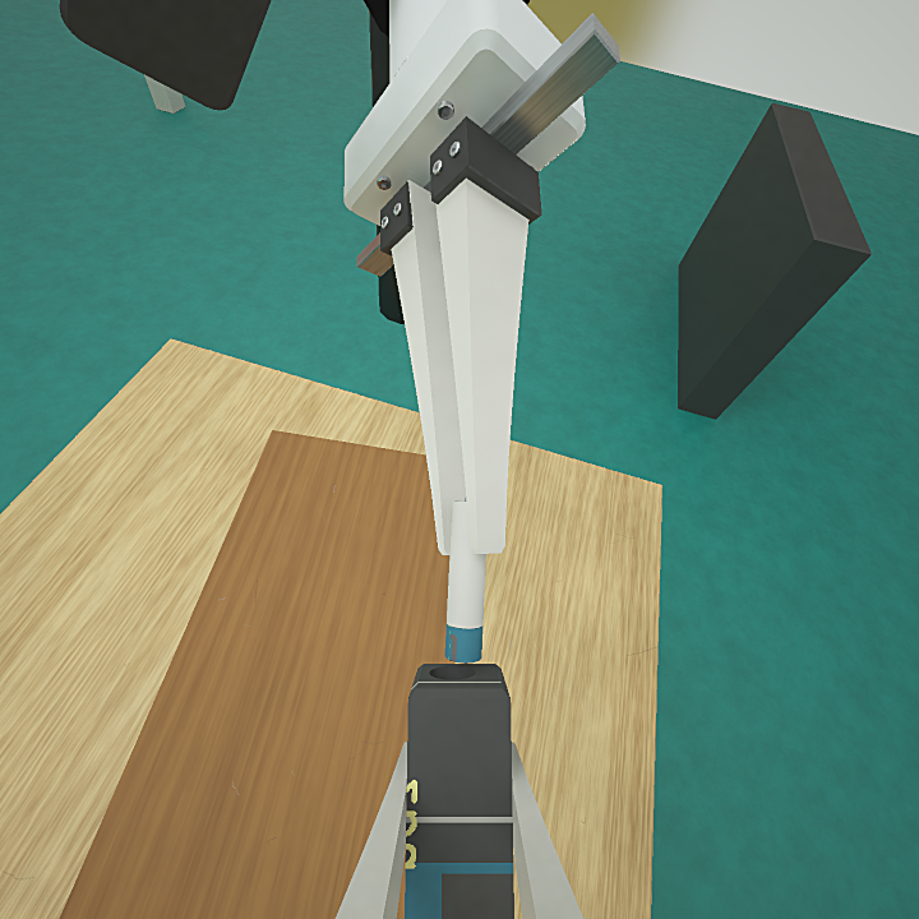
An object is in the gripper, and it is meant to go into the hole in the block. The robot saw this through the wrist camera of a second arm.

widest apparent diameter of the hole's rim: 46 px
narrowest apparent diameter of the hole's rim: 14 px
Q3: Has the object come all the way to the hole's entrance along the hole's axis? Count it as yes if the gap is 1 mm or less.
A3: no
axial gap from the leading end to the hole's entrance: 0.34 cm
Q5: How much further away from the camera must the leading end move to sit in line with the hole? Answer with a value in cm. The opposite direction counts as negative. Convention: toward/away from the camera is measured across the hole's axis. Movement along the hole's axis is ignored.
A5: -0.17
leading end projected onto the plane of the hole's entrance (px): [463, 670]
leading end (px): [463, 657]
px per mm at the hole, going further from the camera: 1.1
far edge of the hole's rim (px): [452, 665]
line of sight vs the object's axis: 73.1°
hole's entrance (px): [452, 672]
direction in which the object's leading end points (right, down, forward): [-0.05, 0.99, -0.11]
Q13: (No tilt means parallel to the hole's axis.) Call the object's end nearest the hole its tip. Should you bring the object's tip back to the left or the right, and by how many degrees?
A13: The right, 2.8°
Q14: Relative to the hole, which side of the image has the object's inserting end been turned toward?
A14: Left
